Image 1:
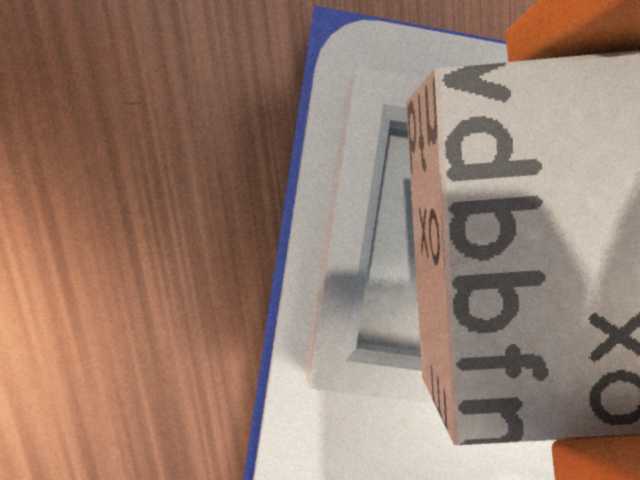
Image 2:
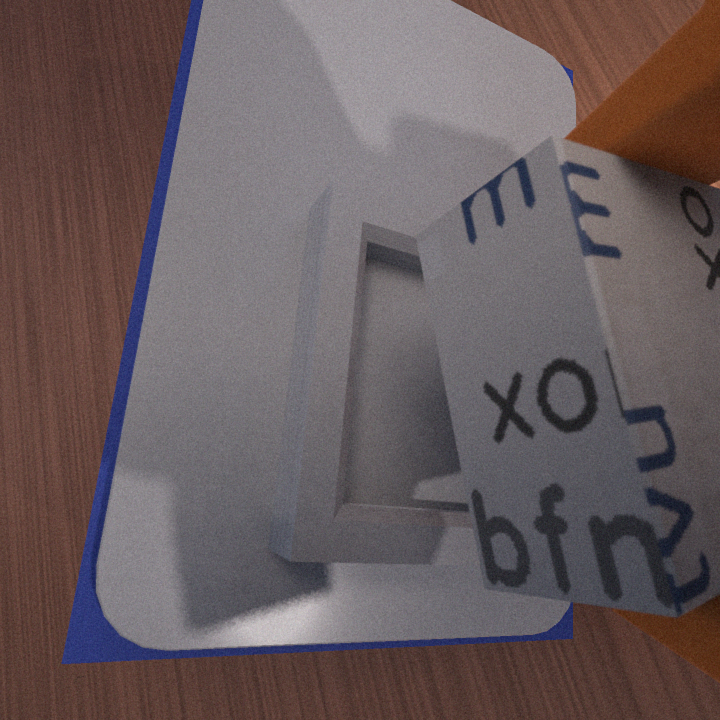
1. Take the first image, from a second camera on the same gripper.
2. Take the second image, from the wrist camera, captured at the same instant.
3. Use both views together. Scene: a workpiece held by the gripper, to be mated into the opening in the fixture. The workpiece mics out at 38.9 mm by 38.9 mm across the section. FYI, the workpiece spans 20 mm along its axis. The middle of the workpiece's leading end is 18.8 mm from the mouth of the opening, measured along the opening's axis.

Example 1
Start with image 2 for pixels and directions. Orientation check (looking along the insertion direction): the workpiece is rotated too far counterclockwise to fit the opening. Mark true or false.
True
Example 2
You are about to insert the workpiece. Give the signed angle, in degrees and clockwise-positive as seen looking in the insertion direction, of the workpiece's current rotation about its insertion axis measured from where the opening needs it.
-13°
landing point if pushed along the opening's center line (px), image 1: (495, 233)
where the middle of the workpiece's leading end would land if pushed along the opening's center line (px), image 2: (469, 403)
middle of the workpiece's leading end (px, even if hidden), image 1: (554, 233)
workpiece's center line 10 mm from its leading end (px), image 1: (591, 240)
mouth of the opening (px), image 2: (474, 384)
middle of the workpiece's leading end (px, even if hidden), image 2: (558, 390)
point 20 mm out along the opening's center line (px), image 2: (569, 365)
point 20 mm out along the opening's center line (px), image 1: (550, 255)
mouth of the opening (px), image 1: (488, 251)
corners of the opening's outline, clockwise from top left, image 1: (392, 117), (614, 155), (580, 380), (357, 350)
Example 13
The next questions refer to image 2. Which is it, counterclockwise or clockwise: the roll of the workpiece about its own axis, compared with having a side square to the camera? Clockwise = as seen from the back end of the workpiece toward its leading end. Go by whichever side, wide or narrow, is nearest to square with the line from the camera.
clockwise
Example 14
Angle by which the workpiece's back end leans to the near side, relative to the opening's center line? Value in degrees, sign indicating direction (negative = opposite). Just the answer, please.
-7
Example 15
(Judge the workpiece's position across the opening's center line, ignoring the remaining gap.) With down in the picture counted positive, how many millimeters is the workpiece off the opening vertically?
2.9 mm
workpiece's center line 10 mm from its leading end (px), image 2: (630, 372)
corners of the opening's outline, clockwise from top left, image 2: (372, 236), (567, 294), (567, 520), (348, 505)
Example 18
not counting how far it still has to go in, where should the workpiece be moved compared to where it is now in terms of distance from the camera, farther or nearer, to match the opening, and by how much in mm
farther, 1.6 mm
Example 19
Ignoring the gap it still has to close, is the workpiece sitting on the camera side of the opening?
Yes
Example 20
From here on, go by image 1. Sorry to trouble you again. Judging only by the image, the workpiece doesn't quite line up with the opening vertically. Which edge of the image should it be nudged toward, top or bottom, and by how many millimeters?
Bottom, 3.2 mm
